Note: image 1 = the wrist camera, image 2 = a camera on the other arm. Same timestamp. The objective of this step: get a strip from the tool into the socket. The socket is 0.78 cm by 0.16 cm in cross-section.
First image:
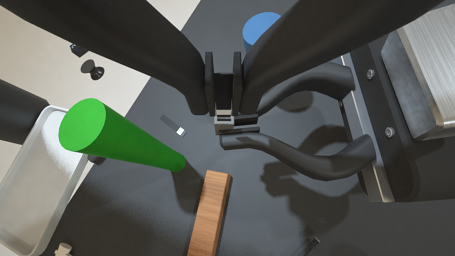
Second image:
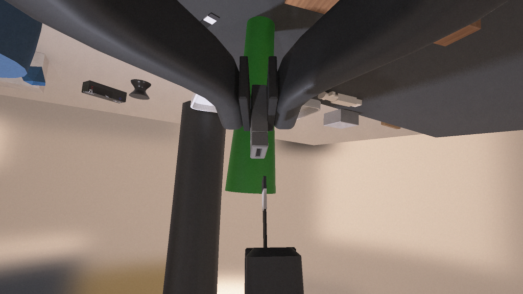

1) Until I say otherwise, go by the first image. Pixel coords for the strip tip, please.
(223, 116)

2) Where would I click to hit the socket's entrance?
(224, 119)

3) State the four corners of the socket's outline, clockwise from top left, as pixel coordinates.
(217, 118), (231, 118), (231, 121), (217, 120)

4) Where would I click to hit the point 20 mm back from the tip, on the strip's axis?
(223, 100)

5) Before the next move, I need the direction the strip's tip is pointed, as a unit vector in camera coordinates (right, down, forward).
[-0.01, 0.31, 0.95]

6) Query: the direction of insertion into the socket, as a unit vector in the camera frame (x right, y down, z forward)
[-0.01, 0.31, 0.95]

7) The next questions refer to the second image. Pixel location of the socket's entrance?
(258, 153)

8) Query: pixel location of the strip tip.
(263, 178)

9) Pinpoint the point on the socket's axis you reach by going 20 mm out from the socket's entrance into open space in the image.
(259, 214)

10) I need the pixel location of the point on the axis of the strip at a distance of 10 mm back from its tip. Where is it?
(264, 210)

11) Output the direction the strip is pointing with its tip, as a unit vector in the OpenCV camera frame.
[-0.01, -0.92, 0.38]

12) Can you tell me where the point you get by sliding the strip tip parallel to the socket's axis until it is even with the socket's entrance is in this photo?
(263, 153)

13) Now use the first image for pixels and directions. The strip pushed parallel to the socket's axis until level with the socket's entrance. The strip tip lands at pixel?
(223, 122)

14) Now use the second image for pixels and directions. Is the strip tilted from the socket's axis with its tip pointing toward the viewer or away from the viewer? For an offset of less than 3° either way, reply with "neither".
neither

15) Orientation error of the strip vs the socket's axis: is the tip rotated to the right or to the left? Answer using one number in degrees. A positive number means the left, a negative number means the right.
0

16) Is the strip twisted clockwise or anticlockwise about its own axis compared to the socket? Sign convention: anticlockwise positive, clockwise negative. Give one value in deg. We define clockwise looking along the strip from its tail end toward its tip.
1
